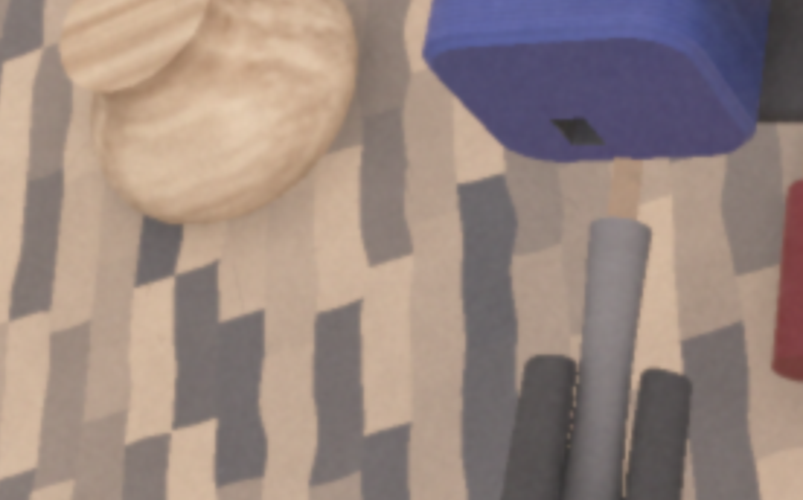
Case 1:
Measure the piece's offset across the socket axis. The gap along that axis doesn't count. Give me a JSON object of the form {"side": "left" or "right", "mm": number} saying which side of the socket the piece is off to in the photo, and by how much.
{"side": "right", "mm": 4.4}
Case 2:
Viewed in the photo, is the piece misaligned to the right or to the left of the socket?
Right
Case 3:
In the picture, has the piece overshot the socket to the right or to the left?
It has overshot to the right.
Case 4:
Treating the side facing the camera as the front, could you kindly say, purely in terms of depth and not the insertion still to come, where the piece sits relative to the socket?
In front of it
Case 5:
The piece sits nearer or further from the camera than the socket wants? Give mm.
Nearer, 8.6 mm.
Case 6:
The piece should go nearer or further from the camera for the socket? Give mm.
Further, 8.6 mm.
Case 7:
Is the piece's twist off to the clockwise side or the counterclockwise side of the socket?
clockwise
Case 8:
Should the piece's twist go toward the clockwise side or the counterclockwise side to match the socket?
counterclockwise
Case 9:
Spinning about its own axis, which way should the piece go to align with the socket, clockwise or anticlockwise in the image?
It should go anticlockwise.
